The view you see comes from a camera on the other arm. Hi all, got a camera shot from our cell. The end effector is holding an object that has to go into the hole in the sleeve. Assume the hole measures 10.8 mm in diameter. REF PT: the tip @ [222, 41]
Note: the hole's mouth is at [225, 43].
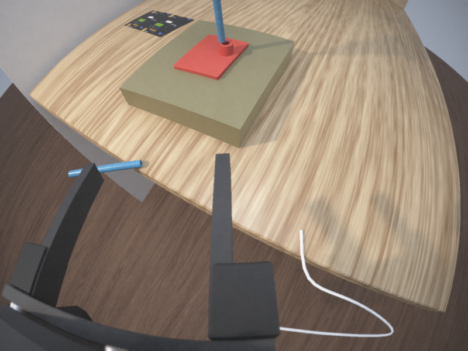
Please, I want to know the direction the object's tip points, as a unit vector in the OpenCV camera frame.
[0.07, 0.38, 0.92]

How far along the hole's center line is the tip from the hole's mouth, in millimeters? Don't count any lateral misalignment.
2.0 mm

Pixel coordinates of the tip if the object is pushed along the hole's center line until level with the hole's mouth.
[222, 42]

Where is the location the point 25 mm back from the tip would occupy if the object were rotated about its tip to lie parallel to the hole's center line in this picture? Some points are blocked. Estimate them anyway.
[221, 25]

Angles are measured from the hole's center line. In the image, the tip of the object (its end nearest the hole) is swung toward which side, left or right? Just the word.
right

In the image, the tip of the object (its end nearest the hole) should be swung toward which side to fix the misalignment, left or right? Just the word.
left

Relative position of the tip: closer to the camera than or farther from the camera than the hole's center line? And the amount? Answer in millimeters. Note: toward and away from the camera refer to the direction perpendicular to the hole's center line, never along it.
Can't tell exactly from this view: probably between 2.0 mm closer and 11.0 mm farther. I'd look again from closer, or from another side.
